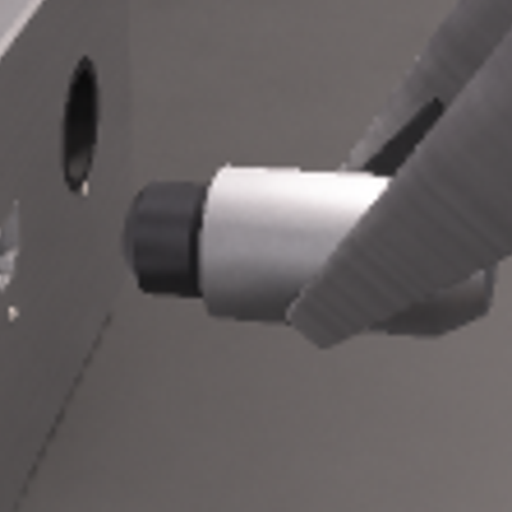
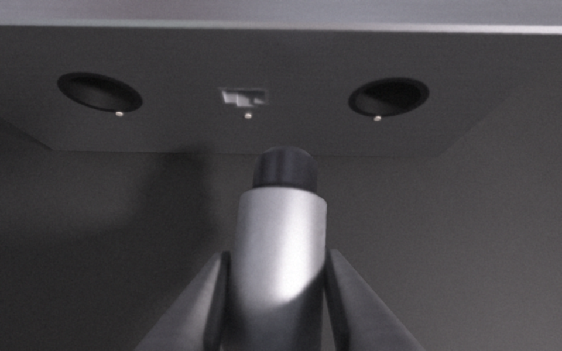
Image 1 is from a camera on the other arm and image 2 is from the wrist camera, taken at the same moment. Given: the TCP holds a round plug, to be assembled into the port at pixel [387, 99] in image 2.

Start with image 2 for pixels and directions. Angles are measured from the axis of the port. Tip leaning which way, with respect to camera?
Away from the camera.

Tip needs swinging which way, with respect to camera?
Toward the camera.

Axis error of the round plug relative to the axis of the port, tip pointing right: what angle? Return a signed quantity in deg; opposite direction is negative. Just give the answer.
+3
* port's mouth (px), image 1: (80, 125)
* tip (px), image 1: (135, 236)
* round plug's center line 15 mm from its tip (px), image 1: (227, 243)
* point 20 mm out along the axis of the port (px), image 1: (195, 138)
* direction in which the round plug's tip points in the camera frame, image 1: [-0.95, -0.12, 0.28]
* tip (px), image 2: (287, 155)
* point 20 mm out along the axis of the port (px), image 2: (393, 164)
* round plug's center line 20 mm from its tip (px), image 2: (281, 225)
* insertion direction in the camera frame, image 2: [0.02, -0.95, 0.32]
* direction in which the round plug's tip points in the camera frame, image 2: [0.09, -0.91, 0.40]
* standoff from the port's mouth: 16.9 mm
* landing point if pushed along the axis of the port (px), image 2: (288, 102)
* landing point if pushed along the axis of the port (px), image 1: (32, 223)

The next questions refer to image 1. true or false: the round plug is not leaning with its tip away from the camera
false
